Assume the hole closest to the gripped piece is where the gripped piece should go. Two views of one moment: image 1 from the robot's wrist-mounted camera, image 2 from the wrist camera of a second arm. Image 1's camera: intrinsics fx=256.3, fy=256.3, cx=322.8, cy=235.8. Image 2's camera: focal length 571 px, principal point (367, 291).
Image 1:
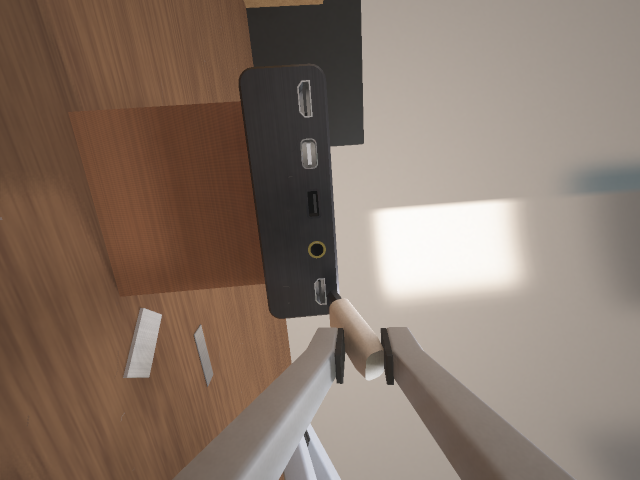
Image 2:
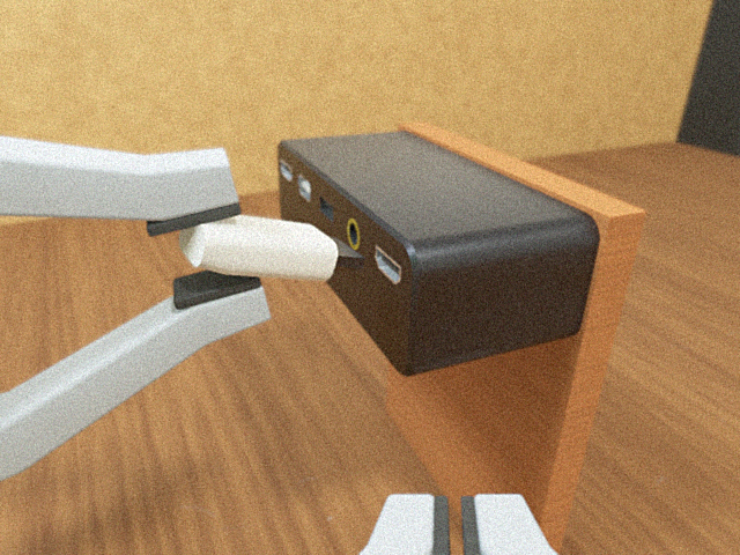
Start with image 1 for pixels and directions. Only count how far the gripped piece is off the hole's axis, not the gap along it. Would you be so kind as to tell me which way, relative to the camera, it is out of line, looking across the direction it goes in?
Away from the camera
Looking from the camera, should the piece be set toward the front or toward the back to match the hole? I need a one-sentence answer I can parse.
It should be set toward the front.
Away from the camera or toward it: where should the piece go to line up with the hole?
Toward it
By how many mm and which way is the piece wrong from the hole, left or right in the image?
4.8 mm right
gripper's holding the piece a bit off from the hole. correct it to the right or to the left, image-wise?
to the left
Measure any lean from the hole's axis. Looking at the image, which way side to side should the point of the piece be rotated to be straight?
Right
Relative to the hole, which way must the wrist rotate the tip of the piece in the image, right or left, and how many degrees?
Right, 18 degrees
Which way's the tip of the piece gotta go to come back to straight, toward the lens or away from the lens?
Away
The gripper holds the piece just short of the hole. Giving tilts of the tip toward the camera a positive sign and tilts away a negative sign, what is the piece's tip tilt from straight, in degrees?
+12°
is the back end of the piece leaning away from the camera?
yes
